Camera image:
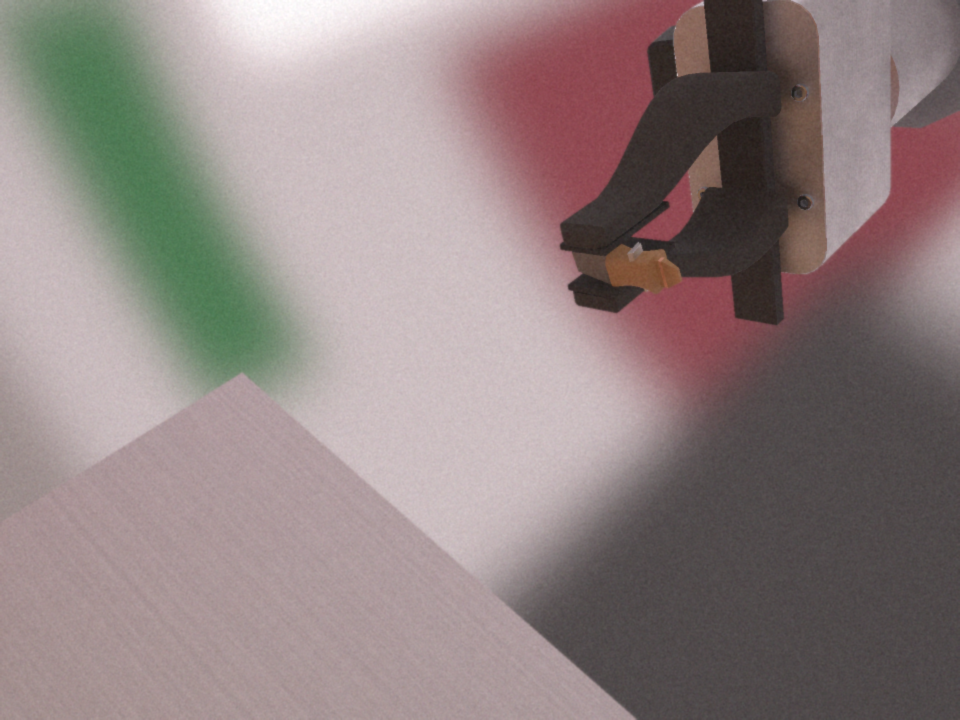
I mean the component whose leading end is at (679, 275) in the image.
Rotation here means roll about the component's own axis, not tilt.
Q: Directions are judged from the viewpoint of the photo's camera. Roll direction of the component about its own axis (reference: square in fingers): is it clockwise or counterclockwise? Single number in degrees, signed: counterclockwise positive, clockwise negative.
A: 10

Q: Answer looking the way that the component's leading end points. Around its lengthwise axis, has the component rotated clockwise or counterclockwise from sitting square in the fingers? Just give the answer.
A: Clockwise

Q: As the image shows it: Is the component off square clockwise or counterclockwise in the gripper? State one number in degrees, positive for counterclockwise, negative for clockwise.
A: 10
